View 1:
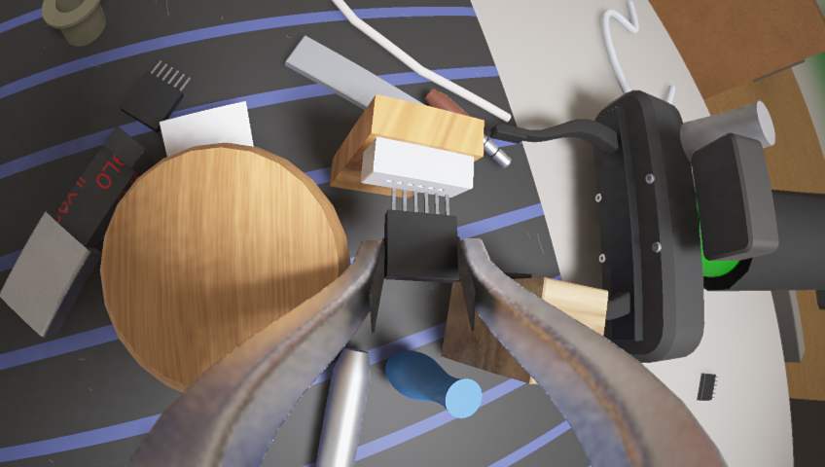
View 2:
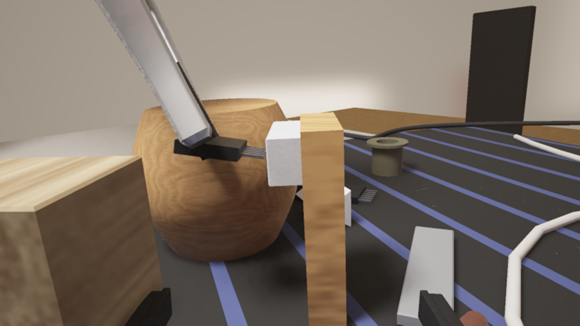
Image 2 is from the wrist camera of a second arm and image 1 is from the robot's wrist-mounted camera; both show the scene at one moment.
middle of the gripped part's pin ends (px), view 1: (420, 191)
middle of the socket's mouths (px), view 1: (416, 185)
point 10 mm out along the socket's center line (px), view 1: (413, 216)
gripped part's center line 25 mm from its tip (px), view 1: (421, 268)
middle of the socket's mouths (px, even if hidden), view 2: (271, 150)
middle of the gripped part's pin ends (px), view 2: (265, 153)
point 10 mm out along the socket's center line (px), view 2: (242, 152)
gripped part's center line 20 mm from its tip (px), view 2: (207, 145)
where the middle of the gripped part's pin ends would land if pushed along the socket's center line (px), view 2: (270, 153)
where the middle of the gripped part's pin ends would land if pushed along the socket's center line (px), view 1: (420, 186)
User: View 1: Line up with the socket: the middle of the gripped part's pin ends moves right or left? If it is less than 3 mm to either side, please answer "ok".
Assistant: ok
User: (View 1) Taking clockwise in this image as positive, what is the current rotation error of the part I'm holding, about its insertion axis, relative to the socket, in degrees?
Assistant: -5°
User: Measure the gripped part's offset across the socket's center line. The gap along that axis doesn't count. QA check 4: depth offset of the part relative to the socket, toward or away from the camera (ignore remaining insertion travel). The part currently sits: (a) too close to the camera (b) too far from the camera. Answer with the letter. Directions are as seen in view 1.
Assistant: b
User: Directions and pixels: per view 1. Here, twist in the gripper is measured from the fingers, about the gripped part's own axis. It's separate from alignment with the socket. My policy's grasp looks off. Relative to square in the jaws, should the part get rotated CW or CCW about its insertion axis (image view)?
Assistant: CCW
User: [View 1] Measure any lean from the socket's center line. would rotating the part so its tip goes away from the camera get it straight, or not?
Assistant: no
